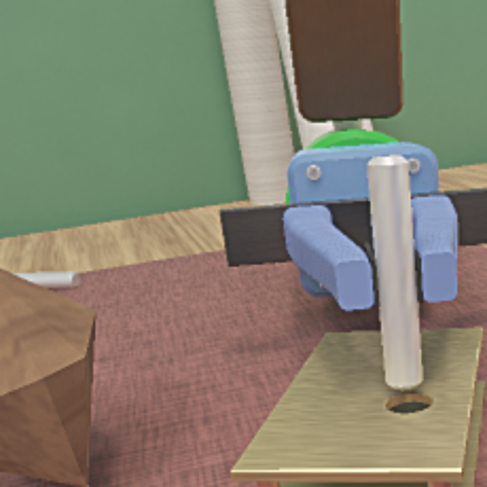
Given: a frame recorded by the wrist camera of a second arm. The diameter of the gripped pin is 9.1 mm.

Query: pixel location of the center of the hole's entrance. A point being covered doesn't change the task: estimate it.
(408,402)
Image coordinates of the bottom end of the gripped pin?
(404,385)
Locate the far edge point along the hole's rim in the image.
(407,392)
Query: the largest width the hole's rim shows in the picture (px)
47
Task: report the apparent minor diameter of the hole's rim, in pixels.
20
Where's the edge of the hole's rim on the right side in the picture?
(432,399)
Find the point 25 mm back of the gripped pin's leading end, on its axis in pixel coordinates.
(397,285)
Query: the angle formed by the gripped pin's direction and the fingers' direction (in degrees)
90
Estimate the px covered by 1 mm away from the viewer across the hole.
1.8
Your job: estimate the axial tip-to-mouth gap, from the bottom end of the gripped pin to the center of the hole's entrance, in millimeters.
2
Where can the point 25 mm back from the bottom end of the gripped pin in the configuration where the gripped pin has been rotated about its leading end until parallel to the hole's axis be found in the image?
(394,287)
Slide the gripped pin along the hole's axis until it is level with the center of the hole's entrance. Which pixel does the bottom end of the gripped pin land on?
(405,394)
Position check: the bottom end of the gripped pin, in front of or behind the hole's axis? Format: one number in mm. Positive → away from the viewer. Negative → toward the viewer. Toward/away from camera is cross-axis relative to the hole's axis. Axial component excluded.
5
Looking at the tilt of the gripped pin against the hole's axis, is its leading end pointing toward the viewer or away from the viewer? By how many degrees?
4° toward
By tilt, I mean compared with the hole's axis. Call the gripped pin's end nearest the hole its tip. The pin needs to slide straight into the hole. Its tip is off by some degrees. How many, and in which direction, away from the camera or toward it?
4 degrees, toward the camera.
